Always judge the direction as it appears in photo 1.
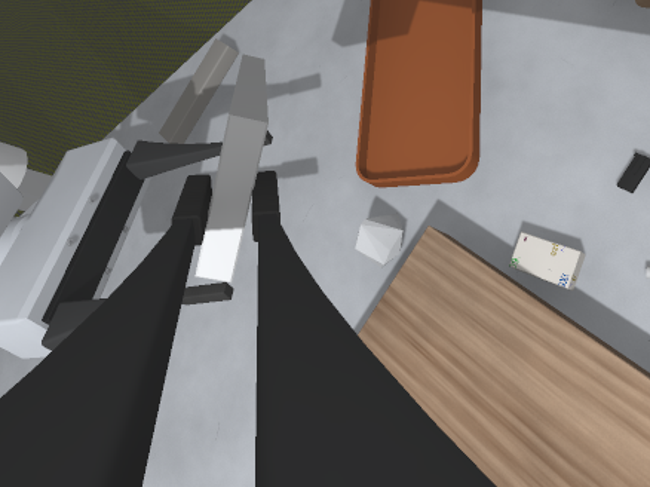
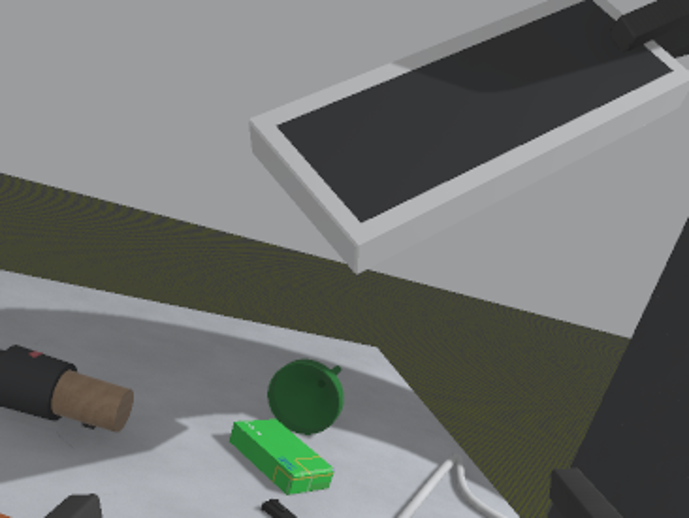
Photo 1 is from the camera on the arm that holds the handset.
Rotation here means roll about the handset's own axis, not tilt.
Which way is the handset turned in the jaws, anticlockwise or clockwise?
clockwise
